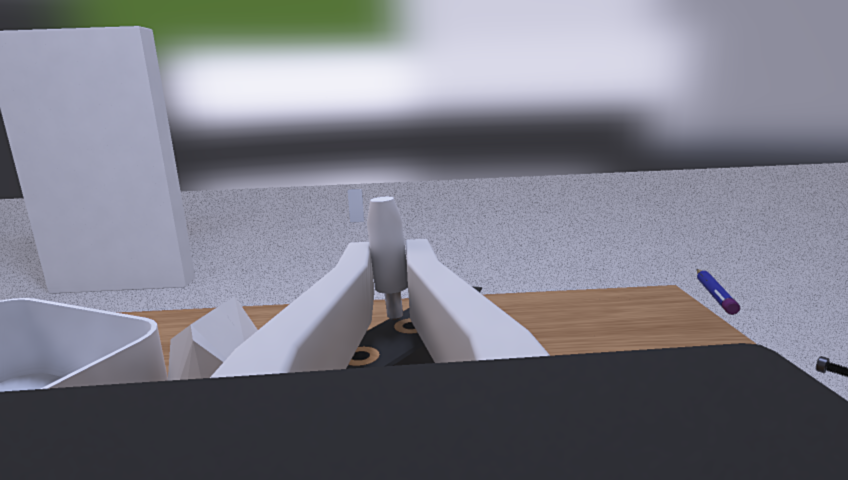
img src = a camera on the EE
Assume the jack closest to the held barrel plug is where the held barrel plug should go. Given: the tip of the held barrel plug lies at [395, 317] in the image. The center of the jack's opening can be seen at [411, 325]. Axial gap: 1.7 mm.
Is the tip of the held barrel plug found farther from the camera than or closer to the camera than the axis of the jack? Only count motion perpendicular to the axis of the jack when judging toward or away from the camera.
Farther
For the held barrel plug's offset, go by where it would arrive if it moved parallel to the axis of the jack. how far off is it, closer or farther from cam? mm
farther, 4 mm
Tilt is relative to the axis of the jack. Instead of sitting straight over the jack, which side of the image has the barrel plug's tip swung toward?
Right
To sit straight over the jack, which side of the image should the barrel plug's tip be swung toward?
Left
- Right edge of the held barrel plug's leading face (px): [401, 316]
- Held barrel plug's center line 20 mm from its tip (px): [389, 261]
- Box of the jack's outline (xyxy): [402, 321, 420, 329]
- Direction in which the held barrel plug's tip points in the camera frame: [0.09, 0.96, 0.28]
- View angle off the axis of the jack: 65 degrees
